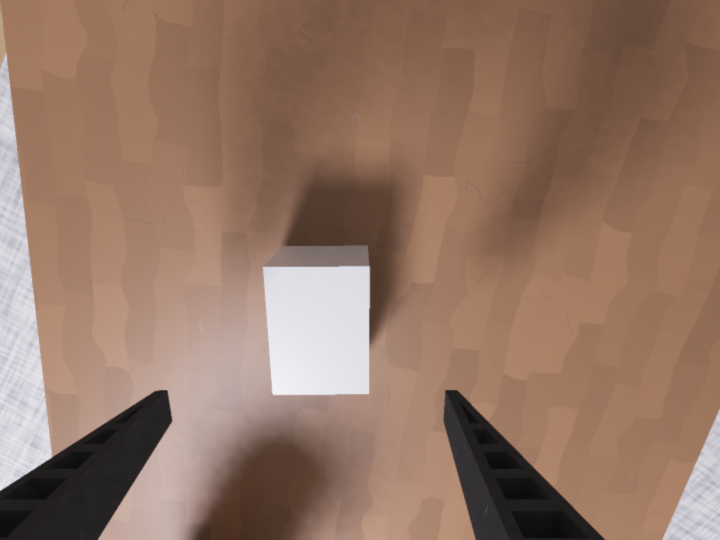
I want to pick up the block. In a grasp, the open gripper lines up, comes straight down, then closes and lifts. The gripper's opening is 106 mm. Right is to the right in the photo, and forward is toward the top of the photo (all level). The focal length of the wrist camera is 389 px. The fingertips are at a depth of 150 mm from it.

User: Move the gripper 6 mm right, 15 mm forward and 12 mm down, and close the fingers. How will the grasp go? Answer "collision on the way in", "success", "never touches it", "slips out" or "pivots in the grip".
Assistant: never touches it

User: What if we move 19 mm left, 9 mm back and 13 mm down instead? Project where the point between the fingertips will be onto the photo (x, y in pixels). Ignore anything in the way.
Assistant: (266, 406)

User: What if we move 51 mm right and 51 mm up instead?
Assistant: (476, 527)

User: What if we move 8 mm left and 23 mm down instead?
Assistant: (295, 374)

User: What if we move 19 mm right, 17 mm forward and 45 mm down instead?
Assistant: (356, 317)
